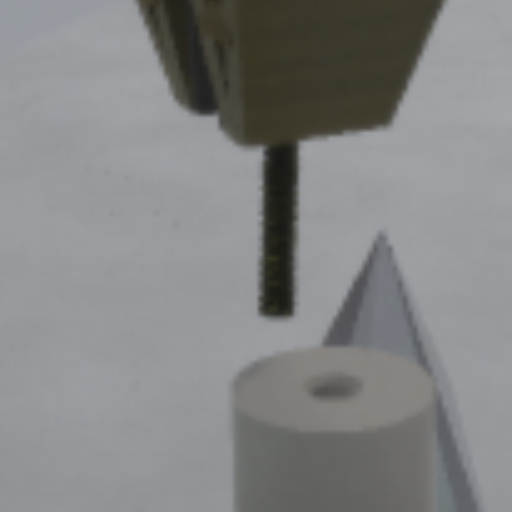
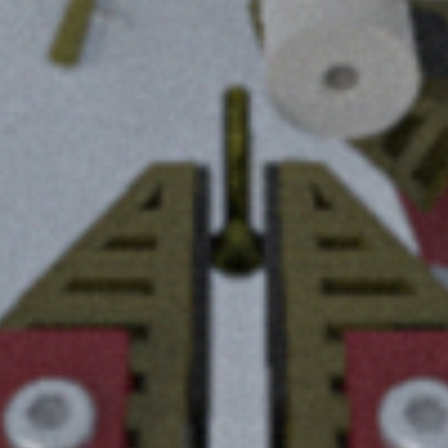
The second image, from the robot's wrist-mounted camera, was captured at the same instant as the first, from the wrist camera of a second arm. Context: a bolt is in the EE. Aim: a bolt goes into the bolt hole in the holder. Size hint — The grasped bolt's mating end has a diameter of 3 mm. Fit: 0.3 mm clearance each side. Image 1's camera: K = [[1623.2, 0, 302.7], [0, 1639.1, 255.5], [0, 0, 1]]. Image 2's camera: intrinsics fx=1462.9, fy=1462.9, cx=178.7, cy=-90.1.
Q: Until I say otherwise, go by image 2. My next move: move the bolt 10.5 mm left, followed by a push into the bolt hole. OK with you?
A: No. That move goes the wrong way. Tilt the bolt's rear end 3 deg away from the camera, pivoting on its tip. Move the bolt 10.5 mm right. Then guide it straight in.
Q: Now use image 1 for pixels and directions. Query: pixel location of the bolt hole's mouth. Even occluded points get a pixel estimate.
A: (332, 386)
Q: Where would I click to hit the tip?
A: (276, 313)
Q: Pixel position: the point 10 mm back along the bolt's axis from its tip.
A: (279, 192)
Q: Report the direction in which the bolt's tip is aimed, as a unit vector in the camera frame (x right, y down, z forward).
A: [-0.03, 0.95, 0.33]
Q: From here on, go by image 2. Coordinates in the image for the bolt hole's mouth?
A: (341, 81)
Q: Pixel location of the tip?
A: (236, 95)
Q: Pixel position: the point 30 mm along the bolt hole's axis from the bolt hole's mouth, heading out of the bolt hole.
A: (364, 312)
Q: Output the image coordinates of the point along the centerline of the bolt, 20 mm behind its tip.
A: (237, 234)
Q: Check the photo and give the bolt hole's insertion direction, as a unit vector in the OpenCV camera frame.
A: [0.03, -0.54, 0.84]
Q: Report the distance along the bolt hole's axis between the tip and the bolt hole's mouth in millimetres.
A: 2.1 mm
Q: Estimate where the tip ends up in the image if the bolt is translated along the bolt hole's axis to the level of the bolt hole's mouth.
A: (236, 82)
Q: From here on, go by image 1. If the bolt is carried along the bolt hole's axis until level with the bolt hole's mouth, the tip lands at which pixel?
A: (277, 337)
